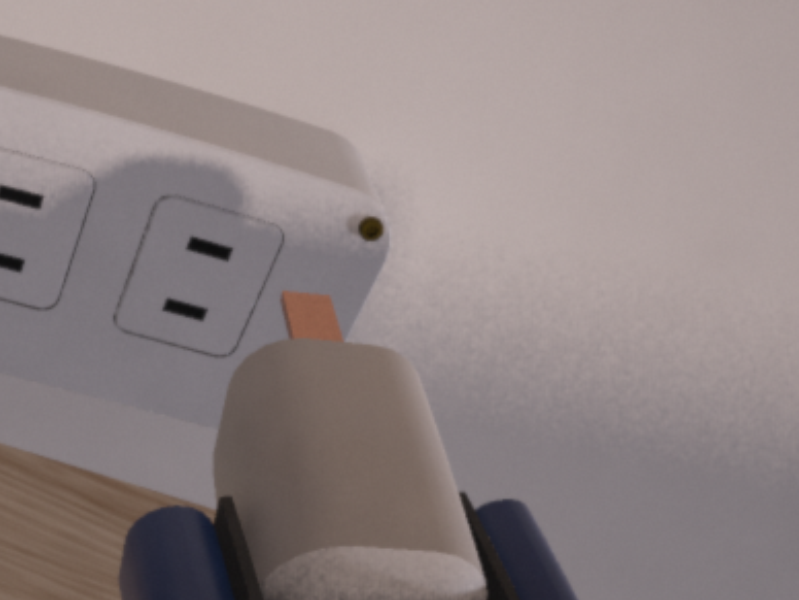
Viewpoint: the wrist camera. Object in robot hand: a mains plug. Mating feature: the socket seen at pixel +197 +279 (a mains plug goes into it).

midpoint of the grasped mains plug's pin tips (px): (295, 337)
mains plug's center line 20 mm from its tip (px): (317, 436)
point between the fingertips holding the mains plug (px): (331, 543)

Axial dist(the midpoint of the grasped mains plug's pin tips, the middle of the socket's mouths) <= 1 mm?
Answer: no
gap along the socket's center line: 42.2 mm
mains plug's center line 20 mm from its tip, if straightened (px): (314, 436)
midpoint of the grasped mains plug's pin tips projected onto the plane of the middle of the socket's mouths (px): (261, 187)

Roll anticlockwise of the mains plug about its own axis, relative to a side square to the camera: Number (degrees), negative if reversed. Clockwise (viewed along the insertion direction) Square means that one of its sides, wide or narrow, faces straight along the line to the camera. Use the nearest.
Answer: -22.6

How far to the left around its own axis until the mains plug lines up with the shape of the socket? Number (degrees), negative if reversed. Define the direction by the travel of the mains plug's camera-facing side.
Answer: -11.2

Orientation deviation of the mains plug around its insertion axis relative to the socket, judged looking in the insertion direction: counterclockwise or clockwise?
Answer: counterclockwise

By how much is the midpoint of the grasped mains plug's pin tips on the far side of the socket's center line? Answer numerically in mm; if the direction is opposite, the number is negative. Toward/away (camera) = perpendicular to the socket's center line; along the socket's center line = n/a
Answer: -15.4

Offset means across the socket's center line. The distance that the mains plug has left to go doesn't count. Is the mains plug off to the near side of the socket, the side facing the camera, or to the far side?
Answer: near

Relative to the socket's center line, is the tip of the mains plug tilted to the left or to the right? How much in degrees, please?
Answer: 1.0° left

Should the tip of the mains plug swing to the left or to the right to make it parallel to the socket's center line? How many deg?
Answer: 1.0° right
